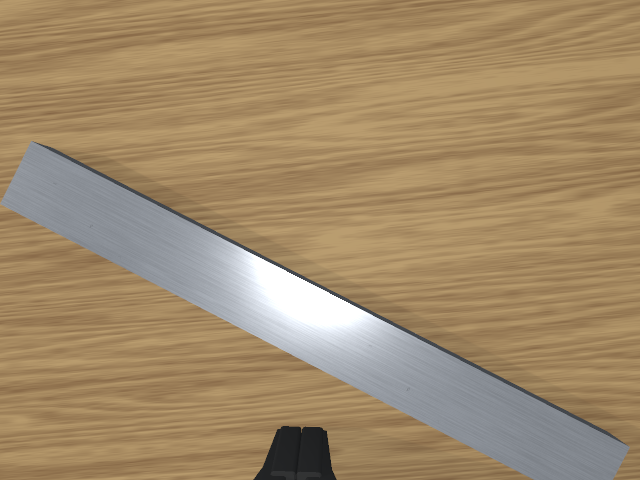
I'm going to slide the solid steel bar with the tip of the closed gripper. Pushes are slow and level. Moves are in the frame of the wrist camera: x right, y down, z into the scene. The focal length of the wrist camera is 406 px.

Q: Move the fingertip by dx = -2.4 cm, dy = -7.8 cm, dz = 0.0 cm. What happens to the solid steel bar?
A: It slides, and turns clockwise by about 10° (seen from above).
